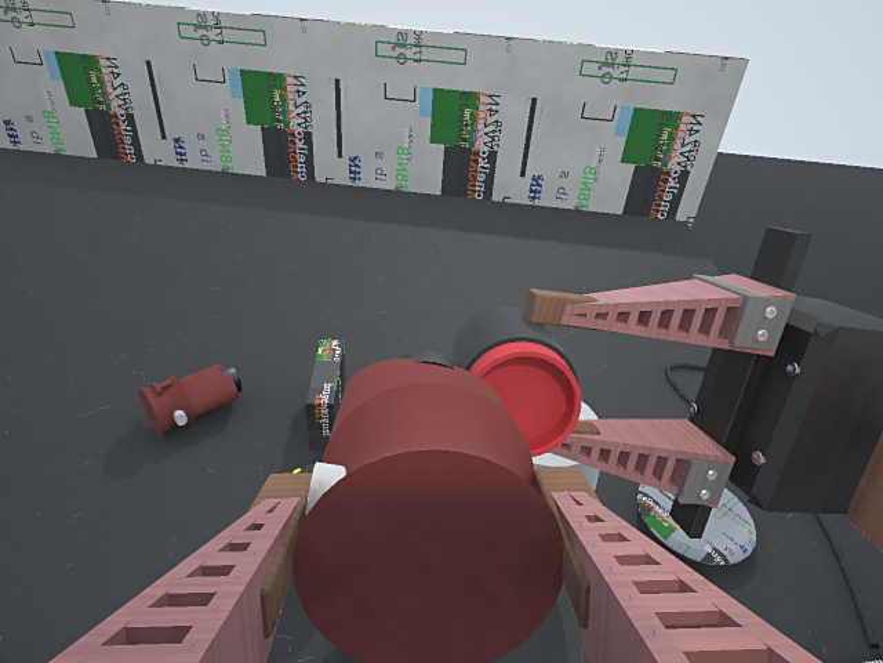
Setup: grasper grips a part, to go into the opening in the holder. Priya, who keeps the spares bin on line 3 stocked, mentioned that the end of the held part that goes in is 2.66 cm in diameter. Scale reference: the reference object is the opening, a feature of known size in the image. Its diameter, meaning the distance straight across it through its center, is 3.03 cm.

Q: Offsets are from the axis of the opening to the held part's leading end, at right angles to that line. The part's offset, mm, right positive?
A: -26.6 mm
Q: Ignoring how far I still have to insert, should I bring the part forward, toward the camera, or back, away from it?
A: I should bring it back.
